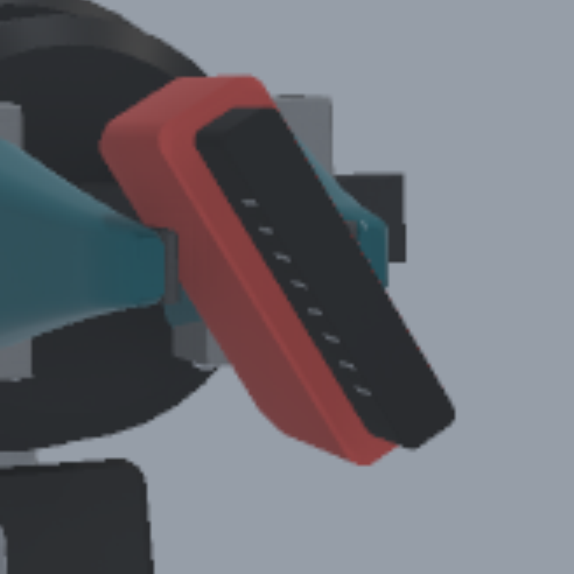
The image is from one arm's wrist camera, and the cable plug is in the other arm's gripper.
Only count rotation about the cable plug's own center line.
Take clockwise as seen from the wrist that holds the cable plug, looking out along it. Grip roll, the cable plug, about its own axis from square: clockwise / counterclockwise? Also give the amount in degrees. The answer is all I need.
30° clockwise

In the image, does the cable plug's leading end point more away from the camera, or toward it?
toward

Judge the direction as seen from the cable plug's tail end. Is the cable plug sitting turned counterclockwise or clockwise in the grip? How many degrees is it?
30° clockwise
